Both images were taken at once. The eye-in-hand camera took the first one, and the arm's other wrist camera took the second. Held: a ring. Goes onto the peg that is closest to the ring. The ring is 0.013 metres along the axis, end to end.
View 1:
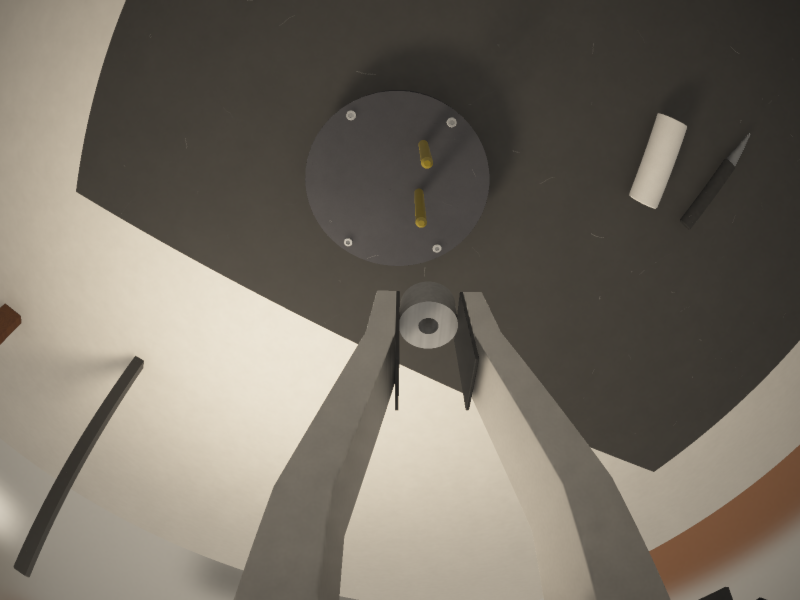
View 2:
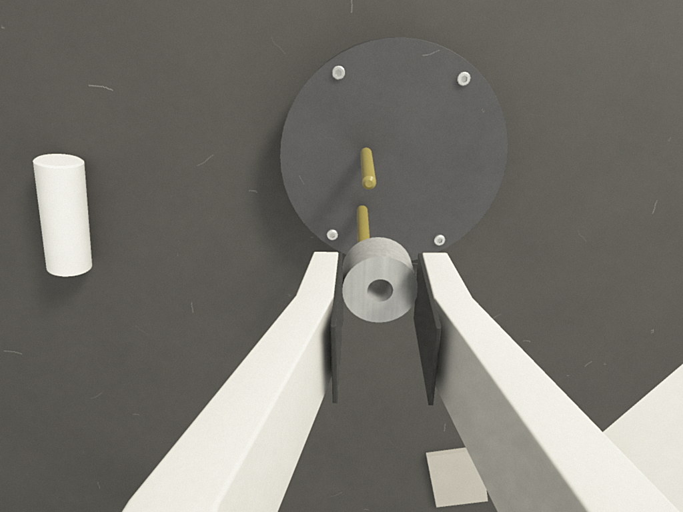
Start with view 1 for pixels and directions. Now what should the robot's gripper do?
Move the ring 0.6 mm away from the camera. Then push it straight on.
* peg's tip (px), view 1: [421, 223]
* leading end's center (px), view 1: [427, 304]
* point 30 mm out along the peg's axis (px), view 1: [423, 246]
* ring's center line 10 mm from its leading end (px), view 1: [428, 320]
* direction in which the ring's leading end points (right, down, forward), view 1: [0.04, -0.56, 0.83]
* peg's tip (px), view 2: [369, 183]
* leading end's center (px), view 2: [376, 268]
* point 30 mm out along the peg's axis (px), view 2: [371, 206]
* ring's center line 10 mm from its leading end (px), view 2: [379, 285]
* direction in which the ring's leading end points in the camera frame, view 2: [0.00, -0.43, 0.90]
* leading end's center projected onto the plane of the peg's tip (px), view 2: [368, 185]
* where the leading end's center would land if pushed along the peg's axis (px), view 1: [421, 222]
